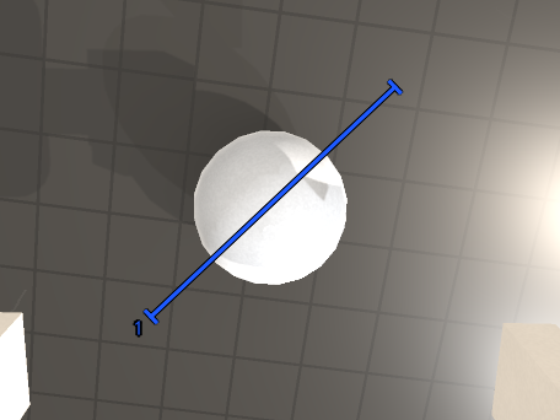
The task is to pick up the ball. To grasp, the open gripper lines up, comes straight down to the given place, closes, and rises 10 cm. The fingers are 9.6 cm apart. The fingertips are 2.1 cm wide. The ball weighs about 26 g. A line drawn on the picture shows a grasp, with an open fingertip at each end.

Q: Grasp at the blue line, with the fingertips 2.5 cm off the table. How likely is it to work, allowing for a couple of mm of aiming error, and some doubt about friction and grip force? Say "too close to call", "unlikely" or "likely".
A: likely
